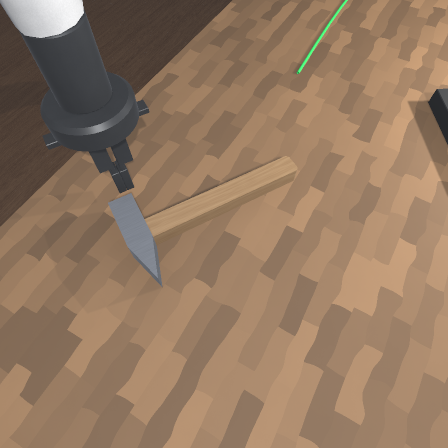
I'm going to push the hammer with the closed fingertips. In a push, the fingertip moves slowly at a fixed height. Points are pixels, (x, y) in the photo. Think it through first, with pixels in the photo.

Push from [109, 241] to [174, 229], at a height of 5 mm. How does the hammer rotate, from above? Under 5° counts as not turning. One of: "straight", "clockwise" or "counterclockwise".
Center of mass: [146, 229]
Looking along the push, its line passes 1 mm right of the center of mass.
That leaves almost no lever to turn it.
Answer: straight
